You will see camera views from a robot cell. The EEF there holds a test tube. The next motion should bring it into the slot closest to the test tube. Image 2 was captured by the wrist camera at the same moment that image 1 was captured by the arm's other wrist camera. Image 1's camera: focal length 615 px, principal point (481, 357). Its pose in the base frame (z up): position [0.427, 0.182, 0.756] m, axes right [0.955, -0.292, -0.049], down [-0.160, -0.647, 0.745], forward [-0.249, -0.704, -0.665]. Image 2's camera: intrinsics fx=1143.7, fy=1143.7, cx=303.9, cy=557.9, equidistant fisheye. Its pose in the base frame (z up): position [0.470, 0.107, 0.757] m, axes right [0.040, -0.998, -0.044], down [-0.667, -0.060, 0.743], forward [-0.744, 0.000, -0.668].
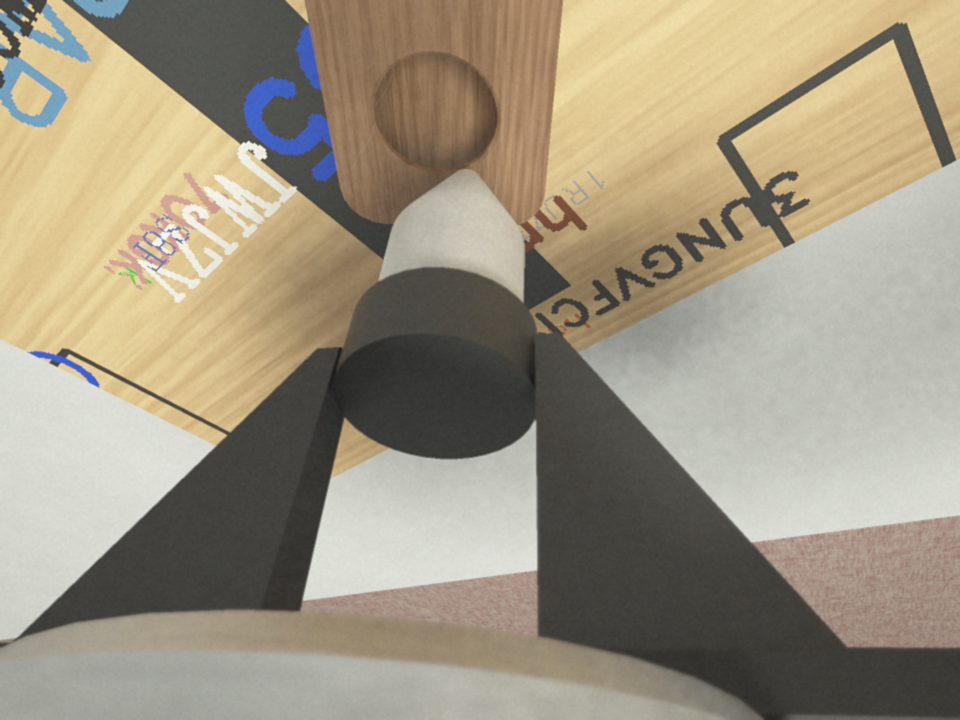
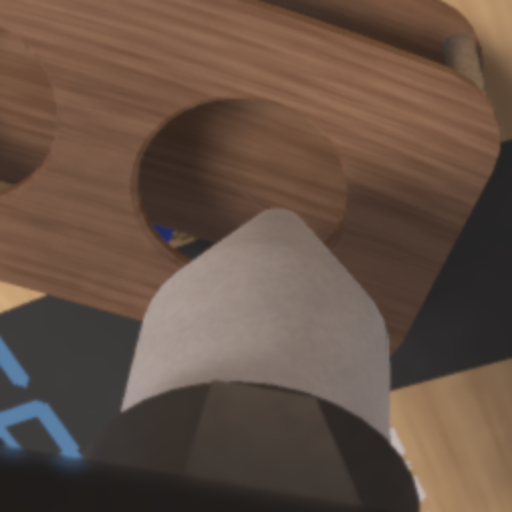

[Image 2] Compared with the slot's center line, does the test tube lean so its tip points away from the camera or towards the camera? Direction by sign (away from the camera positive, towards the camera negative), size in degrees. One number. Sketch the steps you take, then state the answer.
If it were straight, the test tube would be seen about 32° from end-on
It's seen about 33° from end-on
Its back end leans 33 - 32 = 1° away from the camera, so its tip points towards the camera
So: -1
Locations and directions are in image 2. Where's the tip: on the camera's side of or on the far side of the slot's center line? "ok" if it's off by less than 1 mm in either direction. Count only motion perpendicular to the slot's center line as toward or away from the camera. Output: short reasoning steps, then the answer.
Image 2: tip at (278, 231), slot at (240, 195)
Image 1: tip at (466, 182), slot at (435, 119)
Let g be the gap along the axis, d the offset away from image 2's camera, and s the offset to the right in image 2
s ≈ 5.6 mm
In image 2 it looks 3.5 mm out along the axis: 0.51 g + 0.86 d - 0.03 s = 3.5
In image 1 it looks 9.5 mm across the axis (right is positive): -0.91 d + 0.42 s = 9.5
Solving: g = 20.4 mm, d = -7.9 mm
So: Camera's side
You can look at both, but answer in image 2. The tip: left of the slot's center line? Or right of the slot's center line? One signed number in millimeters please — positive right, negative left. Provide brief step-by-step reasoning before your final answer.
Tip at (278, 231), slot at (240, 195)
Gap along the axis ≈ 20.6 mm
Pushed straight in, it lands at (287, 153)
Its miss has a component of 40.1 px right
Scale that way ≈ 7.23 px/mm
Offset = 40.1 / 7.23 = 5.5 mm
So: 5.5
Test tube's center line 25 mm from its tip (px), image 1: (456, 253)
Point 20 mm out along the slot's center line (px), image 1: (426, 163)
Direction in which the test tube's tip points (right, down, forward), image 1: [0.06, -0.75, 0.66]
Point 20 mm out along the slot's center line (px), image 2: (226, 273)
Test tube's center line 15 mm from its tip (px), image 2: (270, 302)
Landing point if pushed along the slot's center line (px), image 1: (472, 135)
